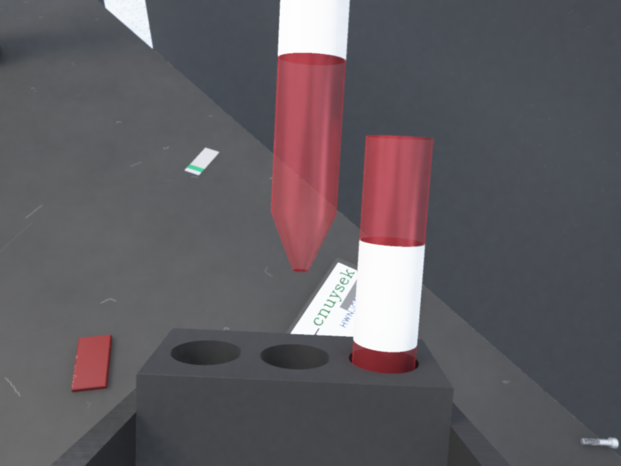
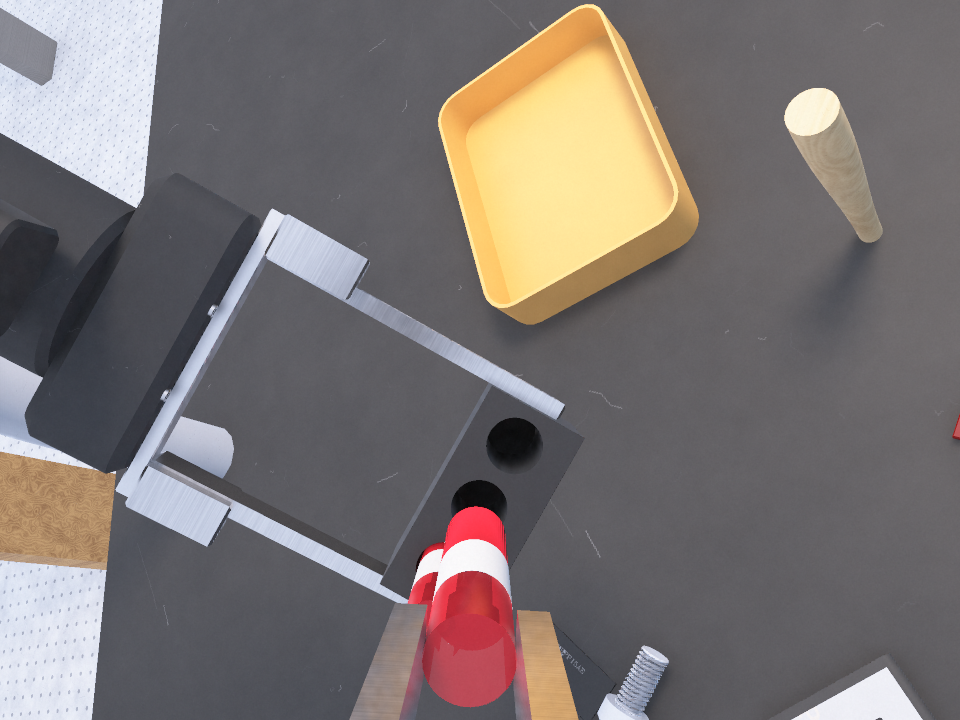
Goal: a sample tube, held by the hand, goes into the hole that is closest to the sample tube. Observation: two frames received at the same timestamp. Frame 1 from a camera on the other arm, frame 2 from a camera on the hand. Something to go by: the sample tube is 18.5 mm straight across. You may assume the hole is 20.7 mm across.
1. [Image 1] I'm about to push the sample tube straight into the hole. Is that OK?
Yes. It's lined up and straight, so push it straight in.
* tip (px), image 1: (300, 270)
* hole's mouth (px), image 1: (295, 356)
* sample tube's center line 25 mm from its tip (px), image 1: (305, 183)
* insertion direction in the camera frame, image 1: [-0.05, 0.99, 0.13]
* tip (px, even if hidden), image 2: (476, 523)
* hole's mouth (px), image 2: (479, 508)
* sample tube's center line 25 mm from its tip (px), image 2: (475, 542)
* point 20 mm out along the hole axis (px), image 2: (478, 520)
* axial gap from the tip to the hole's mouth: 25.9 mm
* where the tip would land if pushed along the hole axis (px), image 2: (477, 508)
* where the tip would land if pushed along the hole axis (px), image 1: (296, 356)
